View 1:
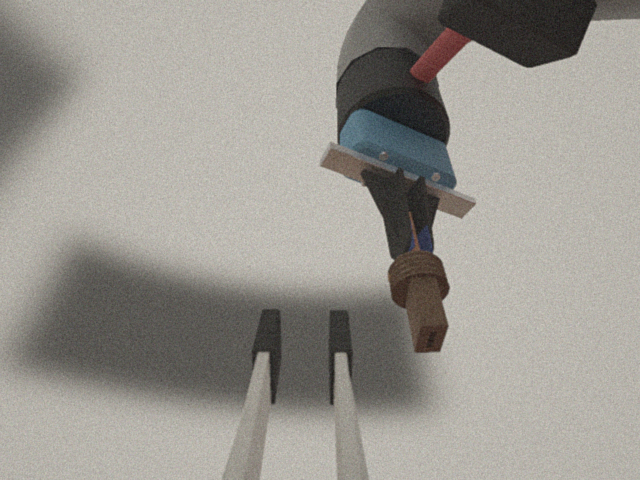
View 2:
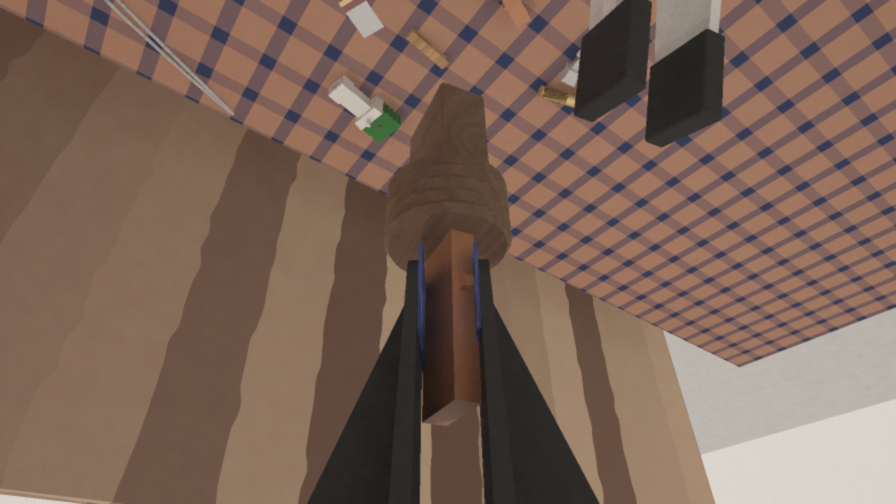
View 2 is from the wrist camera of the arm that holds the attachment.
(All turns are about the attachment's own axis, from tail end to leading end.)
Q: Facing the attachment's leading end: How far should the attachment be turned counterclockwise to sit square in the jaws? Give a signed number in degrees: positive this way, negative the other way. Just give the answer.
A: -25
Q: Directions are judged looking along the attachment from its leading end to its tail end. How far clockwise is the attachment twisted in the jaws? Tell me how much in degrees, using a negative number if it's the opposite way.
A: -25
